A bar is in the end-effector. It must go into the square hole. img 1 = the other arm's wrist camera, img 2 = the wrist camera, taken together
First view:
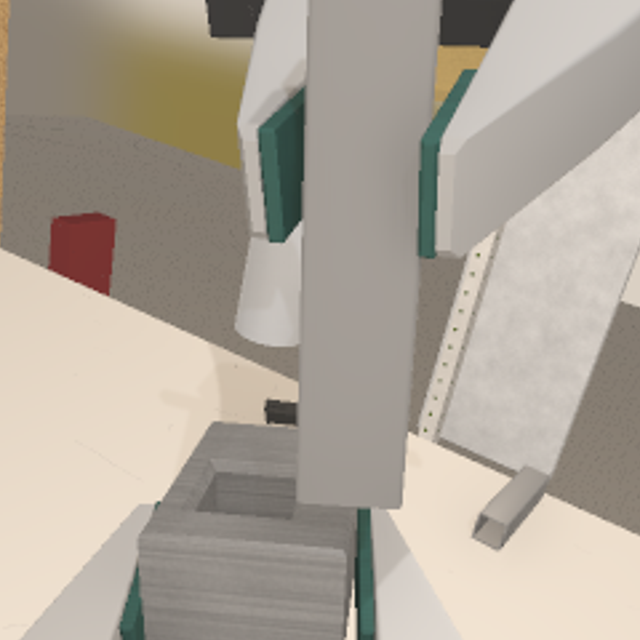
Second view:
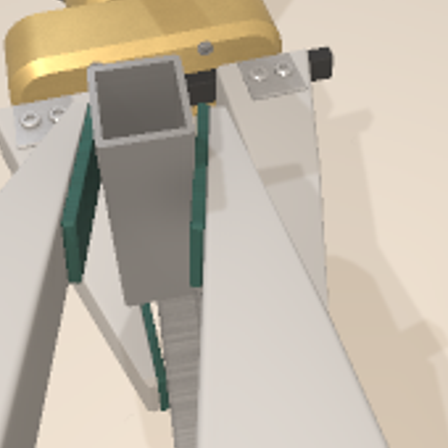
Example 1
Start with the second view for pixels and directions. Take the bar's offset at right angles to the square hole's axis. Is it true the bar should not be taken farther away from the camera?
Yes
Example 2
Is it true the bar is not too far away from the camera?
No
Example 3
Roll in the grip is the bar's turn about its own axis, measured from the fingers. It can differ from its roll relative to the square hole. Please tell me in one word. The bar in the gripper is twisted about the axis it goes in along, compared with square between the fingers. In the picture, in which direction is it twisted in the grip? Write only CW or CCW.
CCW
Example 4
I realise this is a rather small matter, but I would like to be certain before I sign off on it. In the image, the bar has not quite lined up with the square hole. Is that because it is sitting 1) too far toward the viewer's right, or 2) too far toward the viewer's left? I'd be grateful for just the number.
2
